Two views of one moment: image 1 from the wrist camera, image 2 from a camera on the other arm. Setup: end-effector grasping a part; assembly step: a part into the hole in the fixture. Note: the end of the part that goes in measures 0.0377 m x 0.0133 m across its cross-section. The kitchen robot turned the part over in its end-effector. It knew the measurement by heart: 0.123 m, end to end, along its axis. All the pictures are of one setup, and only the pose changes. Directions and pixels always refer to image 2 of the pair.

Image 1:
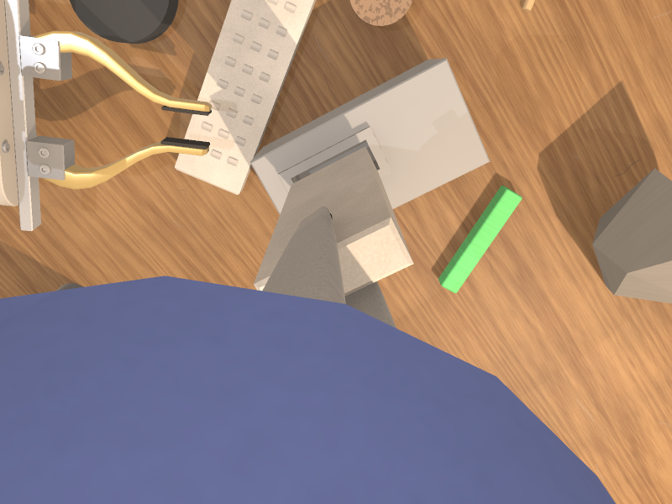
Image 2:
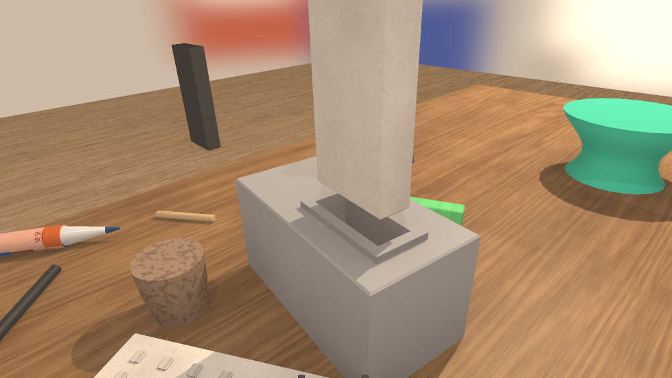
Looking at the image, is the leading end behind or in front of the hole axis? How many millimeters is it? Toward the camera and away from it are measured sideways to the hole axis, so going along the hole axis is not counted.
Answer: 0.1 mm in front
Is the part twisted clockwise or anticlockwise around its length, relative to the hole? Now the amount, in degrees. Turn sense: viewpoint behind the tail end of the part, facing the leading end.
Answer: 0°
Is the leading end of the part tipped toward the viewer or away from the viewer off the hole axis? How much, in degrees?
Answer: 0°
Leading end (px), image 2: (360, 195)
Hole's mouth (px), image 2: (359, 215)
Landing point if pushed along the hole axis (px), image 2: (360, 215)

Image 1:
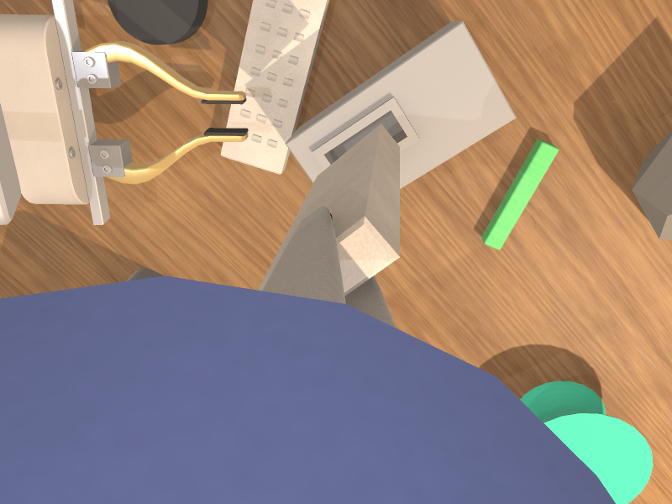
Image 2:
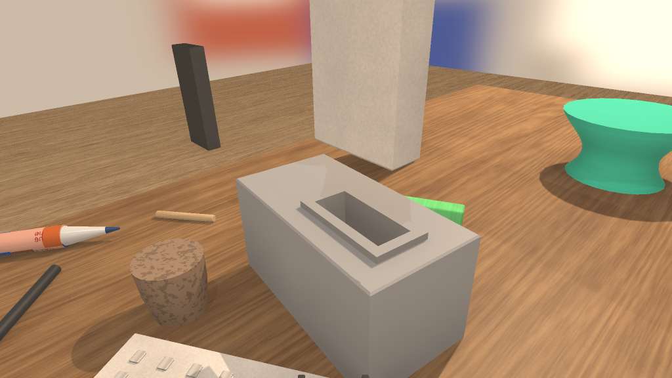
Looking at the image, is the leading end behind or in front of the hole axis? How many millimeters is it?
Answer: 2.0 mm in front
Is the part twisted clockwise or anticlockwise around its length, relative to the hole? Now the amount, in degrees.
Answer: 6° anticlockwise
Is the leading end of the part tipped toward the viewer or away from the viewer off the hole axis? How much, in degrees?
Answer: 1° away
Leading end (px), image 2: (363, 150)
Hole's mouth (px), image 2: (359, 215)
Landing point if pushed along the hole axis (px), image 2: (363, 218)

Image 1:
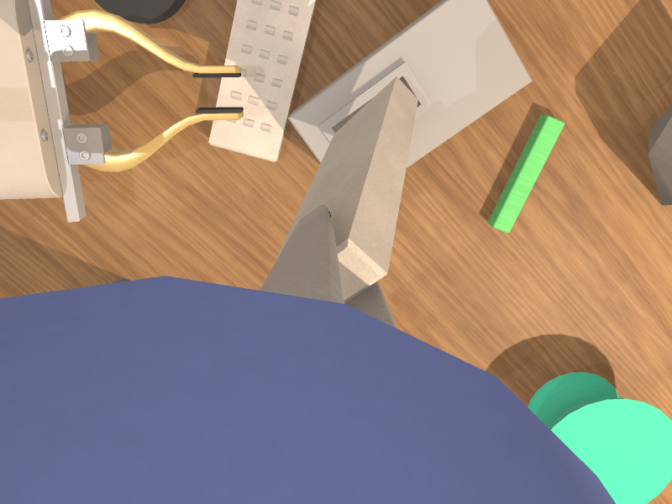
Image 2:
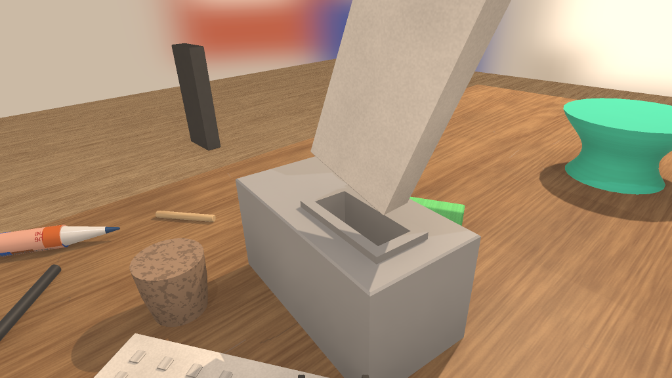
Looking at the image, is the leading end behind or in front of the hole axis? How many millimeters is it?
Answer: 1.9 mm in front
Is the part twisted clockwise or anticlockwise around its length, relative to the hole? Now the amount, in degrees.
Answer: 10° anticlockwise
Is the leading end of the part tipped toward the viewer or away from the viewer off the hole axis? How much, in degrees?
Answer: 11° away
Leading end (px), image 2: (356, 179)
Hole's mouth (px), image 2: (359, 215)
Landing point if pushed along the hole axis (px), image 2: (356, 217)

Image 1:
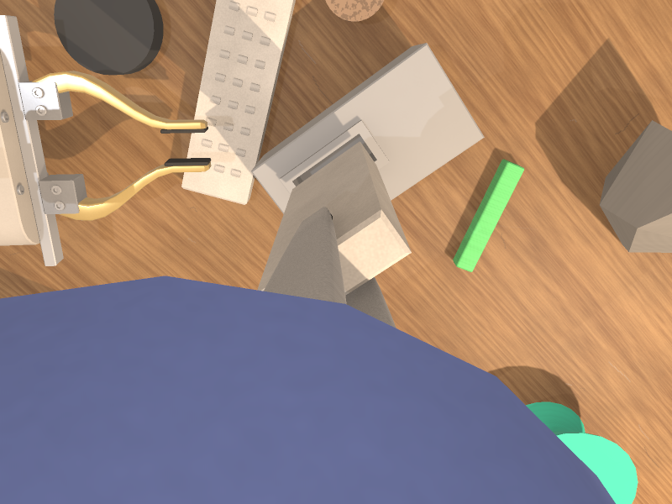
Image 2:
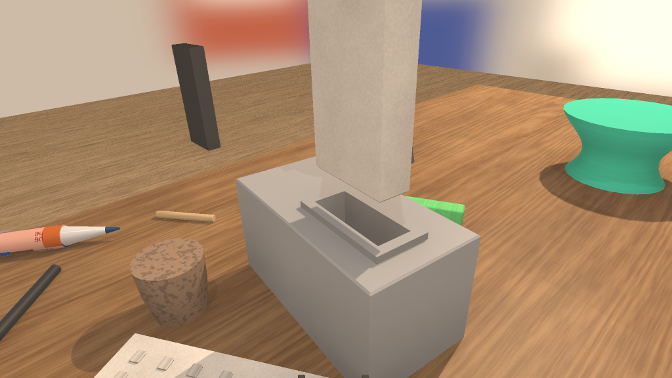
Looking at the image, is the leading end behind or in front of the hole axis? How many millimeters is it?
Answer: 0.0 mm
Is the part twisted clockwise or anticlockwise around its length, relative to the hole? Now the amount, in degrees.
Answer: 0°
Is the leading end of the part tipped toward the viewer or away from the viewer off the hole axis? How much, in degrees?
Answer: 0°
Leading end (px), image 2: (359, 180)
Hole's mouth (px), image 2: (359, 215)
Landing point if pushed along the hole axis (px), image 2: (359, 215)

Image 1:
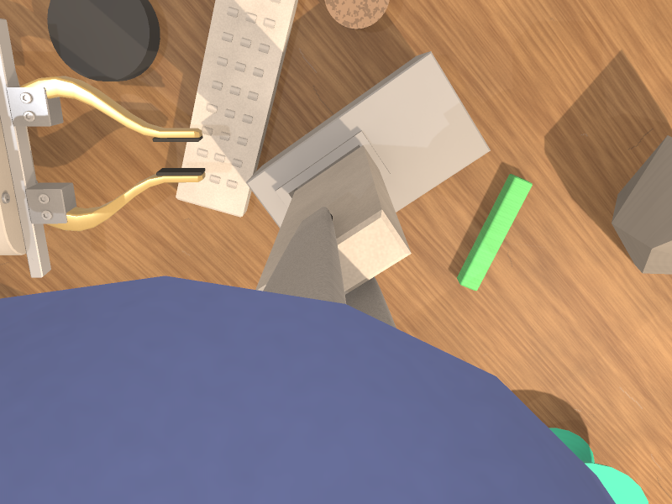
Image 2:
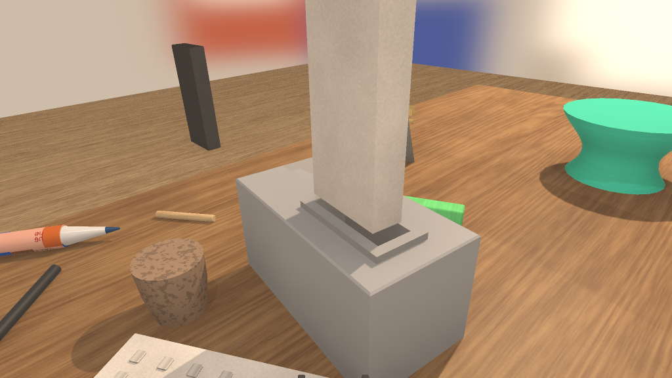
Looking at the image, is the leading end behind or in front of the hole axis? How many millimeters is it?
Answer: 1.8 mm behind
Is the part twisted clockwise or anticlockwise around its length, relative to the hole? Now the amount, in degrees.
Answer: 0°
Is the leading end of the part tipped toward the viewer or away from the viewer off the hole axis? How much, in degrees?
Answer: 0°
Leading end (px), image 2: (354, 209)
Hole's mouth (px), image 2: (359, 215)
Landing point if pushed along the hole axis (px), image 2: (354, 212)

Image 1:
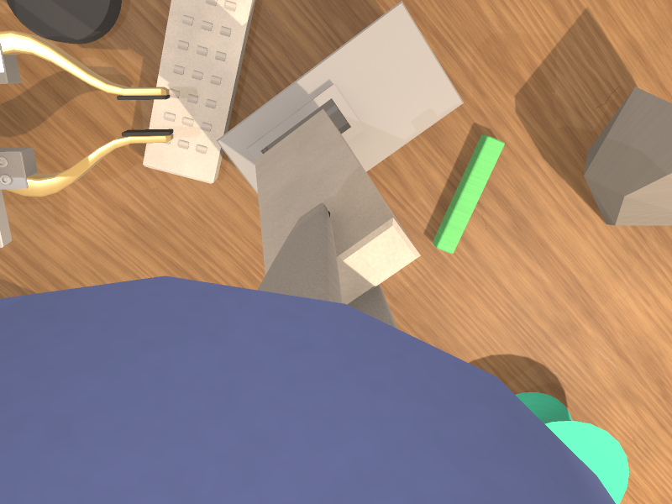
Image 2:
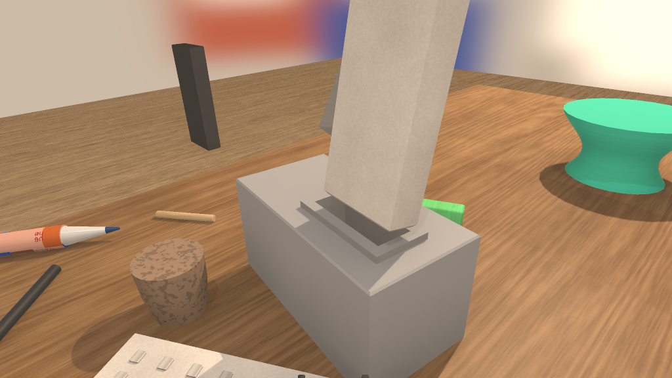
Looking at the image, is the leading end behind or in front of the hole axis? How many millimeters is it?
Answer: 3.6 mm in front
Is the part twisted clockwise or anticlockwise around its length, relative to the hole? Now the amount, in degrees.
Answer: 1° anticlockwise
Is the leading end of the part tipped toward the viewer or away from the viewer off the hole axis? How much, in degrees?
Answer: 7° toward
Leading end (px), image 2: (366, 208)
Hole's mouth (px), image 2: (359, 215)
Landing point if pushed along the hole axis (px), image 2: (366, 220)
